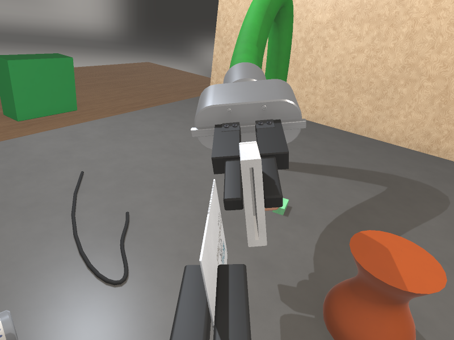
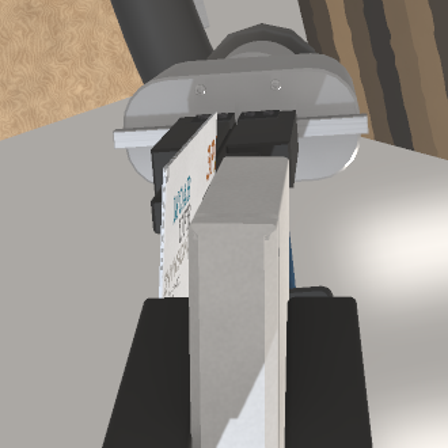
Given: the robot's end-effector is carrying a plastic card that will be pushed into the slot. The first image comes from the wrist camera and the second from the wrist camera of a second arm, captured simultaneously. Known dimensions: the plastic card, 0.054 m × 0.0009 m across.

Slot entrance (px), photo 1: (254, 205)
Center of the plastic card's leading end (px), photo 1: (220, 217)
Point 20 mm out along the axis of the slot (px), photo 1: (256, 220)
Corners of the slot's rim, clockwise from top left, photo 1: (249, 167), (253, 167), (259, 239), (255, 240)
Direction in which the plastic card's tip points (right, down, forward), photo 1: [0.02, -0.33, 0.95]
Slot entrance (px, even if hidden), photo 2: (256, 313)
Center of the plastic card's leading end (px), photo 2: (160, 286)
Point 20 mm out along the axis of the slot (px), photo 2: (263, 274)
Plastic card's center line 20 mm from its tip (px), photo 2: (177, 256)
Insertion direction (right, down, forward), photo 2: [-0.03, 0.10, -0.99]
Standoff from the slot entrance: 12.6 mm
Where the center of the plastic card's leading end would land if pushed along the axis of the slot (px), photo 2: (148, 311)
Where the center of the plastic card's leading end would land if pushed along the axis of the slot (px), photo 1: (221, 208)
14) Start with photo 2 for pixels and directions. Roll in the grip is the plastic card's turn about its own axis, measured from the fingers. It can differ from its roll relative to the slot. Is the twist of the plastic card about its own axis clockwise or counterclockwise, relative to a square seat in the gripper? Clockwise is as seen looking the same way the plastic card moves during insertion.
Counterclockwise
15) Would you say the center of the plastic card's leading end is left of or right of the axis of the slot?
Left
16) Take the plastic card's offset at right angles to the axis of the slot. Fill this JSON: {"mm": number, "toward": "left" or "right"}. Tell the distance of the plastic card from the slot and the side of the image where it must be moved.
{"mm": 21.5, "toward": "right"}
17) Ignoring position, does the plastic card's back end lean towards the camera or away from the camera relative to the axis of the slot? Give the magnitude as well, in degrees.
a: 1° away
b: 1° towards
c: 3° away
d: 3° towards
c
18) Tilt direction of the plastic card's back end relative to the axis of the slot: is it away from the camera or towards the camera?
Away
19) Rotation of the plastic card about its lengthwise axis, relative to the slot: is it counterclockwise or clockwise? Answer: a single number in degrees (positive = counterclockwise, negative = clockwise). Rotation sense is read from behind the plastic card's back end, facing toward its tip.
2
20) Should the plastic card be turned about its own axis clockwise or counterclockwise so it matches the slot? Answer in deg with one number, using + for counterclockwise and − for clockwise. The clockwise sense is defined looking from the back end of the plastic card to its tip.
-2
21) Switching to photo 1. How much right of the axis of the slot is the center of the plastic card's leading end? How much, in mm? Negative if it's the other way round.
-22.7
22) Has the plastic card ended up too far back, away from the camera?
Yes
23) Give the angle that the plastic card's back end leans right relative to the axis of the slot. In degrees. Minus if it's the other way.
-1
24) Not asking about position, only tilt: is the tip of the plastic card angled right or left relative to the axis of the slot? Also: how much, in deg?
1° right
